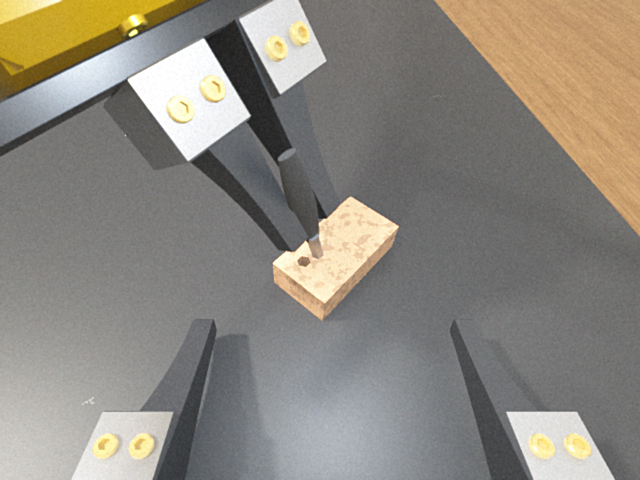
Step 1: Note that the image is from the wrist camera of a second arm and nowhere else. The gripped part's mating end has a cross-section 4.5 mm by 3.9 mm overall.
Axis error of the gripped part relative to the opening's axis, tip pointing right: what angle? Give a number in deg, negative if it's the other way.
+10
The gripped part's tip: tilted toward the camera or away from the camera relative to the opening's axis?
away
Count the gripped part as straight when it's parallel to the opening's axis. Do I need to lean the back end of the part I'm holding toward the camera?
No.
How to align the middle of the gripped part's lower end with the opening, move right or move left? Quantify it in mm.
left, 4.8 mm
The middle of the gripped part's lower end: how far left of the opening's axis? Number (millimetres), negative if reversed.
-4.8
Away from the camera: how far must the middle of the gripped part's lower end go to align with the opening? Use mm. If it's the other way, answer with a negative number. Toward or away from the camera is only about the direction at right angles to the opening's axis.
+3.7
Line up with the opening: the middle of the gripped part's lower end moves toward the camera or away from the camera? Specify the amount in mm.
away, 3.7 mm
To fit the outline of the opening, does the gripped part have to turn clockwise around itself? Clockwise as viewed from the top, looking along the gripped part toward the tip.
no
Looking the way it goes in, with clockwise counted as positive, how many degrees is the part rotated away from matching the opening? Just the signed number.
+12
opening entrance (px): (303, 261)
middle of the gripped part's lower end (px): (317, 253)
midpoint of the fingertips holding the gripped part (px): (311, 228)
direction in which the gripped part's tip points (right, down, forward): [0.13, 0.43, 0.89]
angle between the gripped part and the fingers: 37°
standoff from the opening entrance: 10.4 mm
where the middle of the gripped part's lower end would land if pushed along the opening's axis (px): (316, 270)
